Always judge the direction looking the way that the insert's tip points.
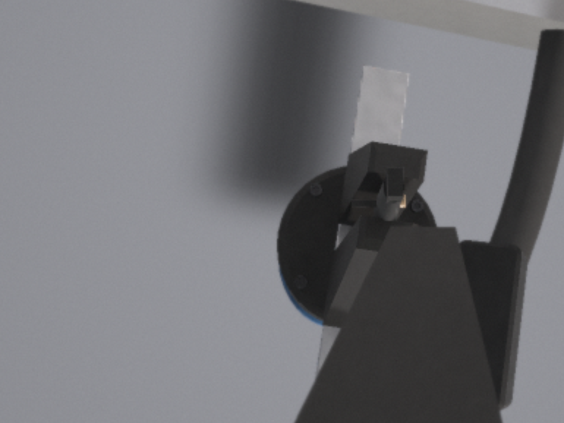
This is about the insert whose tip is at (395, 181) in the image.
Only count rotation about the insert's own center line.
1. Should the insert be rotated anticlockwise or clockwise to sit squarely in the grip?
Anticlockwise
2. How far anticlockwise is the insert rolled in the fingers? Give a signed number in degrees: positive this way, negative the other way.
-9
